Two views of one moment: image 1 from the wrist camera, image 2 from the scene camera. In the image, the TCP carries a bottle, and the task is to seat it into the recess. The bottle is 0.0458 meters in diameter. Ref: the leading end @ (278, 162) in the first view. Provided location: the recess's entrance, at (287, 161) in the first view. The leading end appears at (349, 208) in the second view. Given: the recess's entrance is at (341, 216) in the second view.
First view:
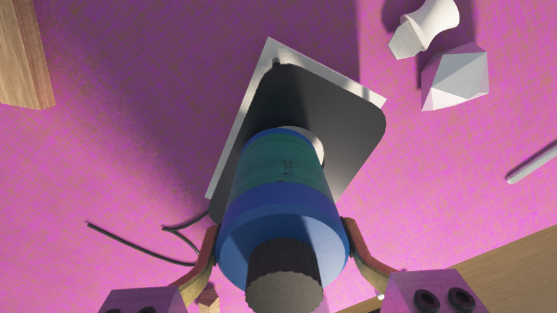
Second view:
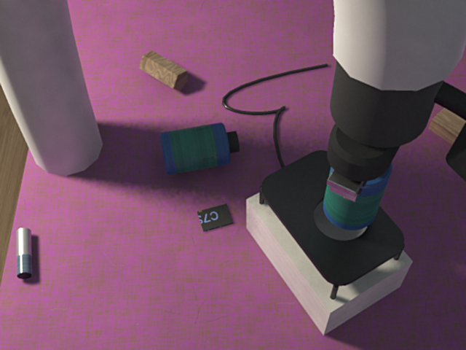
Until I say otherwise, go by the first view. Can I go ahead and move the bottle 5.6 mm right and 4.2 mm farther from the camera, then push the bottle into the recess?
Yes. It's already straight, so go ahead.
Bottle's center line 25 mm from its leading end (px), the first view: (279, 186)
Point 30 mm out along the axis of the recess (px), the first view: (291, 189)
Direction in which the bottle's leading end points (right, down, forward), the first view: [-0.02, -0.46, 0.89]
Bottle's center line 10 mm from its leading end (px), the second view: (351, 202)
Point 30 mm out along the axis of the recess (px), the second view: (345, 197)
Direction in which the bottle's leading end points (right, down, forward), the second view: [0.00, 0.57, 0.83]
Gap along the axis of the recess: 8.1 mm
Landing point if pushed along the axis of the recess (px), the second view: (348, 213)
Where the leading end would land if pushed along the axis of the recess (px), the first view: (278, 156)
